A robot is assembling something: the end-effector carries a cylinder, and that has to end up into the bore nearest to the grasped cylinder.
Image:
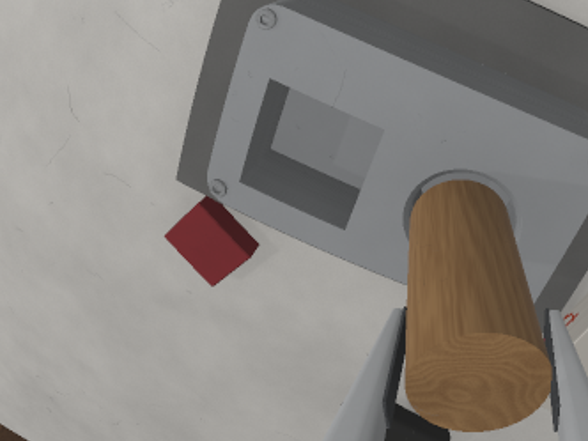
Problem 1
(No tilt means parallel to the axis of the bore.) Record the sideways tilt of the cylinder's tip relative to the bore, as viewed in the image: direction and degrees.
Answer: Left, 7°
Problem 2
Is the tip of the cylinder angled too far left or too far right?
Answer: Too far left
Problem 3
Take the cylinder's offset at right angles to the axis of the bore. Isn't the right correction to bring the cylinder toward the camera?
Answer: No
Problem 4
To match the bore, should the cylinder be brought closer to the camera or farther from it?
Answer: Farther
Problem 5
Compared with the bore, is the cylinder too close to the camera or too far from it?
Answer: Too close
